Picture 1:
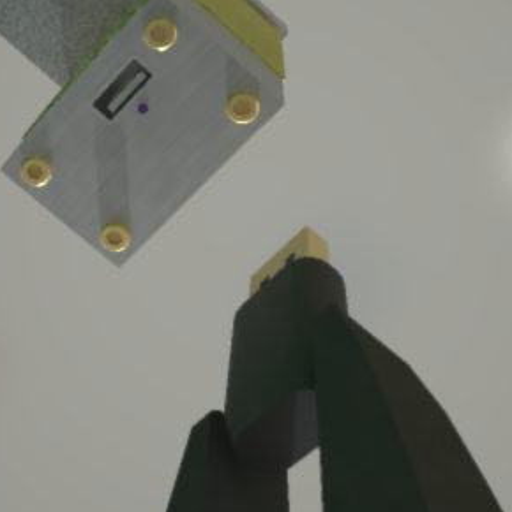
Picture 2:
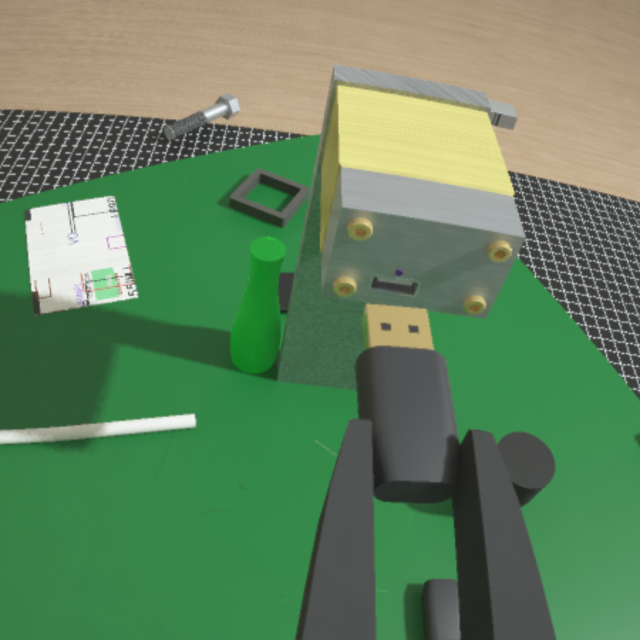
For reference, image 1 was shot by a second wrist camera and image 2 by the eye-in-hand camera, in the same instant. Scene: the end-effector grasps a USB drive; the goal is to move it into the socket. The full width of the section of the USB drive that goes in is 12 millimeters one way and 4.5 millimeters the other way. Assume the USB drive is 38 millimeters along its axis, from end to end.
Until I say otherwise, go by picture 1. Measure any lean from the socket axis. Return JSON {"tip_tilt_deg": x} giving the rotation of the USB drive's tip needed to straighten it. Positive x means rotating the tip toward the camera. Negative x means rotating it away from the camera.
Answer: {"tip_tilt_deg": -2}
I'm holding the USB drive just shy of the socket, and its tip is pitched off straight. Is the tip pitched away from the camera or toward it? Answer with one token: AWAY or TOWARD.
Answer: TOWARD
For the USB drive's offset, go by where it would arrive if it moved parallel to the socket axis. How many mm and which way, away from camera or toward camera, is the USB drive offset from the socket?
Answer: 8 mm away from the camera.
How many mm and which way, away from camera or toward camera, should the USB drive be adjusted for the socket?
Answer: 8 mm toward the camera.
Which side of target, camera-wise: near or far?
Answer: Far.
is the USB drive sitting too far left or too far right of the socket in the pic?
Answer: too far right
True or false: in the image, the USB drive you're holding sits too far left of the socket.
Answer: False
